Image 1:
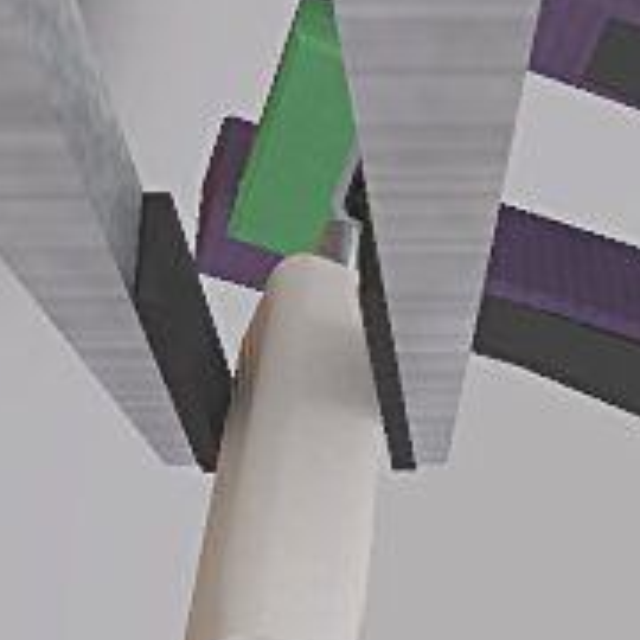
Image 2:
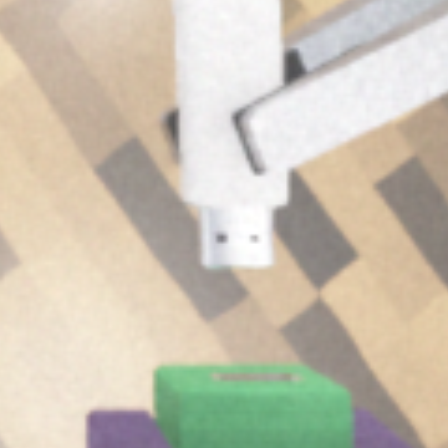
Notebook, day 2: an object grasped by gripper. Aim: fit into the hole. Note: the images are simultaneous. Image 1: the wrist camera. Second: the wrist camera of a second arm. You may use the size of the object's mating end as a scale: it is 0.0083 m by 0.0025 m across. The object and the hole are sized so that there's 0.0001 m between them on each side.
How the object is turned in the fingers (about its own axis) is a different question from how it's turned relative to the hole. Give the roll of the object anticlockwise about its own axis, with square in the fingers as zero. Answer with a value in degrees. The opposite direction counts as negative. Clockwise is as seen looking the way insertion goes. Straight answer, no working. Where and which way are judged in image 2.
-26
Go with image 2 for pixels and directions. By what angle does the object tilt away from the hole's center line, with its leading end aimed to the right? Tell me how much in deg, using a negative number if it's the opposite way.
1
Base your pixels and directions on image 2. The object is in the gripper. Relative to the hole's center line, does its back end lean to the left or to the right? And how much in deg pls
left, 1°
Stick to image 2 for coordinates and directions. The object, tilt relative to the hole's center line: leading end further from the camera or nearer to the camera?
further
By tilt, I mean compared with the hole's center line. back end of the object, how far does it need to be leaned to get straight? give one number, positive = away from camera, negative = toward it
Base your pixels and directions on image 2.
+3°
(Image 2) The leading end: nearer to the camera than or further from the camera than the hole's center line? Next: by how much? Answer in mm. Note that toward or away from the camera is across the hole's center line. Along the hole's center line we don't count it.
further, 2 mm
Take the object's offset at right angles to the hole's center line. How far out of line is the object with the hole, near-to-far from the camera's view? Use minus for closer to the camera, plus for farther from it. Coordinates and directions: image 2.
+2 mm
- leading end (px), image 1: (325, 265)
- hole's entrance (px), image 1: (374, 173)
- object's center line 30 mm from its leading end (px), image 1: (282, 558)
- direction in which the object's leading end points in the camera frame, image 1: [-0.04, -0.71, 0.70]
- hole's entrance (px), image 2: (256, 377)
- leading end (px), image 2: (237, 266)
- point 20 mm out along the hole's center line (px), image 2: (251, 195)
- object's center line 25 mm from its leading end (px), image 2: (227, 47)
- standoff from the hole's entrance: 12 mm
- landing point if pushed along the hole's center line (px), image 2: (239, 374)
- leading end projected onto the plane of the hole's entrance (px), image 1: (343, 178)
